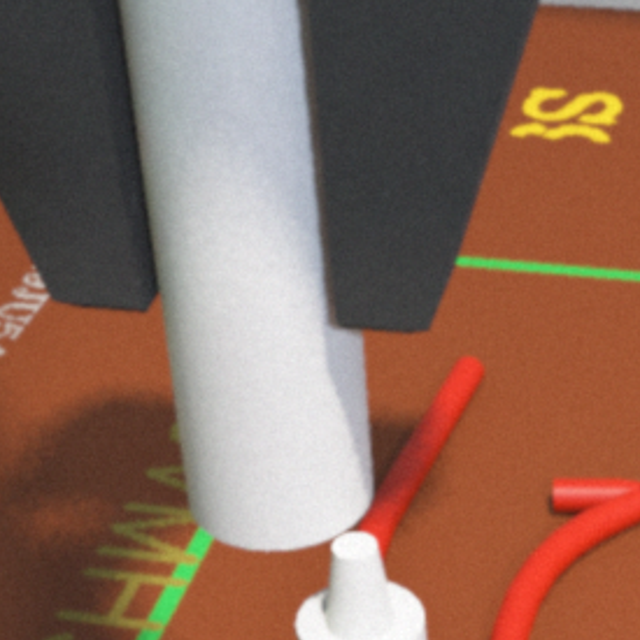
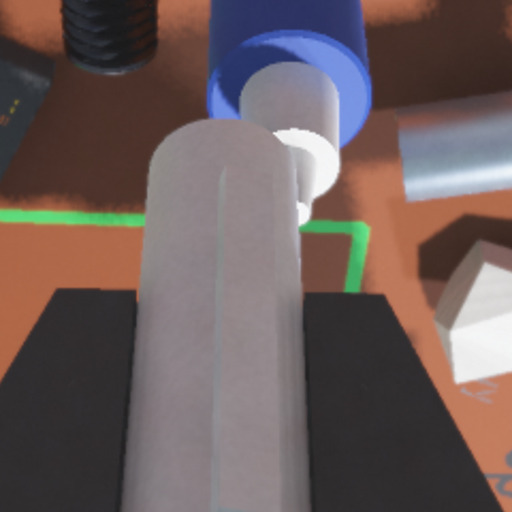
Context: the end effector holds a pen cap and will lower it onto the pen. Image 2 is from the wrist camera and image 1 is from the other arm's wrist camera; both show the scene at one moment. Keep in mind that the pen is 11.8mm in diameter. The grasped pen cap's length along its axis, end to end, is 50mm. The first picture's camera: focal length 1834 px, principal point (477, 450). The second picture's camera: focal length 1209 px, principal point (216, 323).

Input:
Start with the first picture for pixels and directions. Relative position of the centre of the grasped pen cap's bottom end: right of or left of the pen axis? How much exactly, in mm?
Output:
6 mm left
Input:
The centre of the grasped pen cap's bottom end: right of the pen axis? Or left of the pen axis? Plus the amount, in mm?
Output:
6 mm left
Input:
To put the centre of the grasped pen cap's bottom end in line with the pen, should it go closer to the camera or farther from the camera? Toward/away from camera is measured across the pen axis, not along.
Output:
closer
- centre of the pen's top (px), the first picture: (354, 546)
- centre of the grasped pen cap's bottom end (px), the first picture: (281, 496)
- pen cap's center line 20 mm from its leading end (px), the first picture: (260, 292)
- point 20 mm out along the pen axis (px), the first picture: (338, 337)
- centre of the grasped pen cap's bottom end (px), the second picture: (222, 175)
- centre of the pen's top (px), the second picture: (293, 213)
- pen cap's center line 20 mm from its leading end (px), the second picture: (219, 314)
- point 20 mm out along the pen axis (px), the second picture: (298, 352)
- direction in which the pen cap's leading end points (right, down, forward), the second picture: [0.02, -0.73, 0.68]
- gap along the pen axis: 0 mm
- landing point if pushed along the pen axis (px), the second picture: (222, 174)
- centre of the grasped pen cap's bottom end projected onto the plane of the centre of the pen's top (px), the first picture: (281, 498)
